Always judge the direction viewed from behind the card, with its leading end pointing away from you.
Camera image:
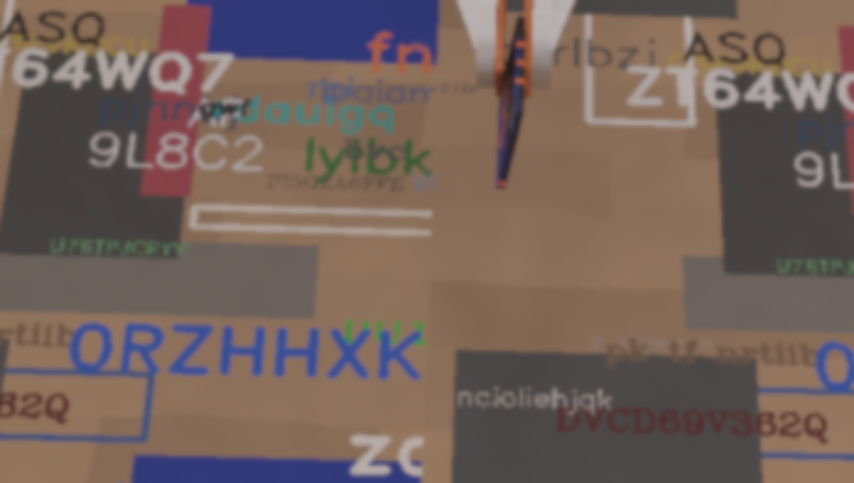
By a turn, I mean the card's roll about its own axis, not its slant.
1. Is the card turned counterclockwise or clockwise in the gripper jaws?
counterclockwise
